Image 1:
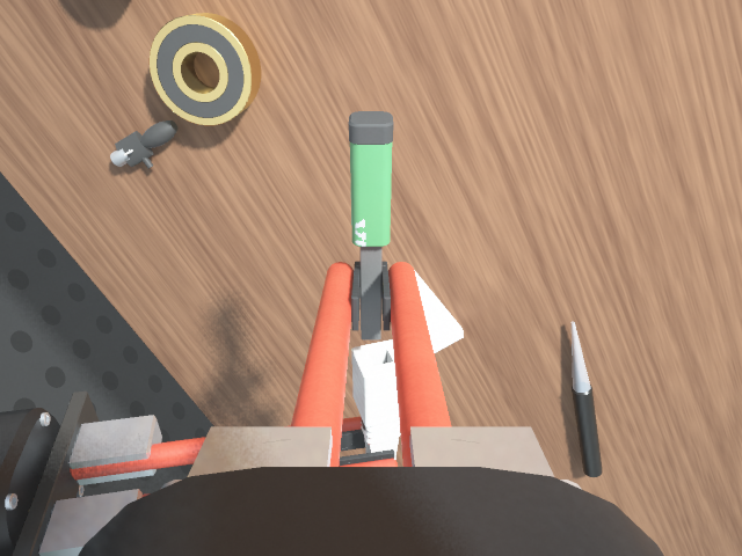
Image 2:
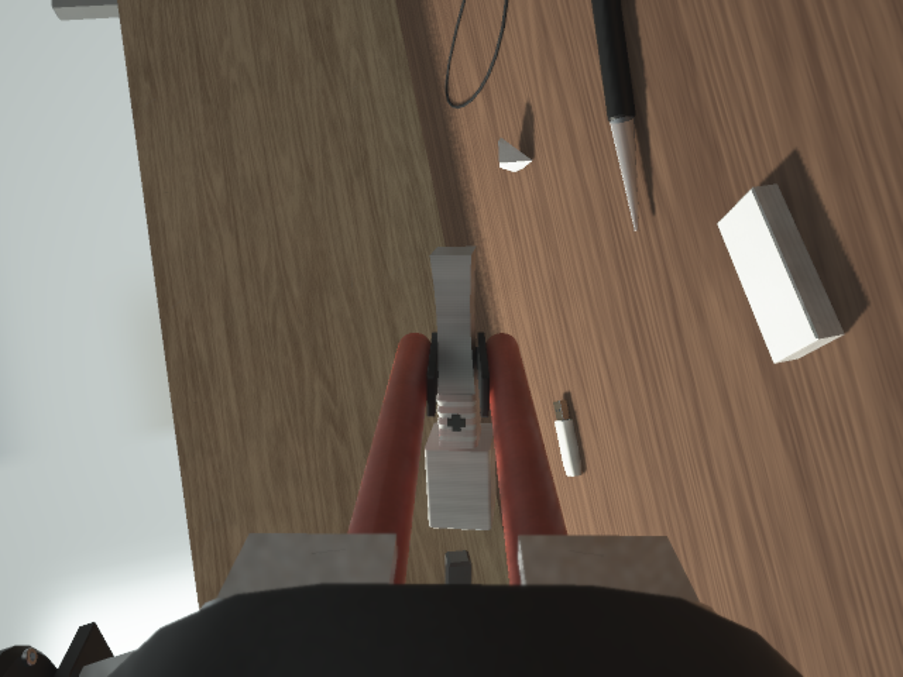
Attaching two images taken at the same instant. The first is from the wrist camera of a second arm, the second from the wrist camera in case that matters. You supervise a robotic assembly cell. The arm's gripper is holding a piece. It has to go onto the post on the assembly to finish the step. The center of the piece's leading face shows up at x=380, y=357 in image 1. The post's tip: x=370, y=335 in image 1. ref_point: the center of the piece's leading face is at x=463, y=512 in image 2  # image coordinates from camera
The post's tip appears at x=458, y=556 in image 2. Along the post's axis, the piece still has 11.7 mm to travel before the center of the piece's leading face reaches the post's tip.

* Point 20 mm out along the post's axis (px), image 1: x=370, y=378
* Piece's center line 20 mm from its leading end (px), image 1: x=380, y=399
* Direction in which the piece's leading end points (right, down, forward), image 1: [-0.01, -0.85, -0.53]
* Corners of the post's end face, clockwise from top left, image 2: x=447, y=551, x=466, y=549, x=469, y=561, x=450, y=563
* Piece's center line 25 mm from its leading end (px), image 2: x=460, y=430
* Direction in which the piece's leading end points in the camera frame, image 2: [0.04, 0.95, 0.31]
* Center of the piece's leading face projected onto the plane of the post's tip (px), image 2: x=463, y=548
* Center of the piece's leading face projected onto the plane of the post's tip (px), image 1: x=381, y=331
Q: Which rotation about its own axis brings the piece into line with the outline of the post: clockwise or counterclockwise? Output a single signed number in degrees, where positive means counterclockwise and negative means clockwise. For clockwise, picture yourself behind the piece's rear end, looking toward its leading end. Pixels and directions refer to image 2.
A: 17
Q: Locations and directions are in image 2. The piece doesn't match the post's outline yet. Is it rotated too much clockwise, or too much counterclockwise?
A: It's rotated too much clockwise.
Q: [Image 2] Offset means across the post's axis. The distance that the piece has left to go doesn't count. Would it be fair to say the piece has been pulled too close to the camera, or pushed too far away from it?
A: pushed
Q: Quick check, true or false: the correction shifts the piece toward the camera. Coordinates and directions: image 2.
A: True
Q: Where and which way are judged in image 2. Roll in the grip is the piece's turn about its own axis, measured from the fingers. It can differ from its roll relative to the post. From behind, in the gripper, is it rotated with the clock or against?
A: with
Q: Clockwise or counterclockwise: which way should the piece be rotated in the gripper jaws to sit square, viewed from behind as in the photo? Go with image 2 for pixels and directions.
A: Counterclockwise
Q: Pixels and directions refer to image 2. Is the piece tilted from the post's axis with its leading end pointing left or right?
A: Right
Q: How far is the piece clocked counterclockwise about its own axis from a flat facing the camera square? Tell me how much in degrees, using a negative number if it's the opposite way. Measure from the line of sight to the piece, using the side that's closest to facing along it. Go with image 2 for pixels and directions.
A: -8
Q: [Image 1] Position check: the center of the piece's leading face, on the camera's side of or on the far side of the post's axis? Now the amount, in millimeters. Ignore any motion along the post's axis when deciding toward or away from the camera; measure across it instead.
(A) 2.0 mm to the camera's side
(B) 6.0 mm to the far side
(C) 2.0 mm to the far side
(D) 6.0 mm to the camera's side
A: C
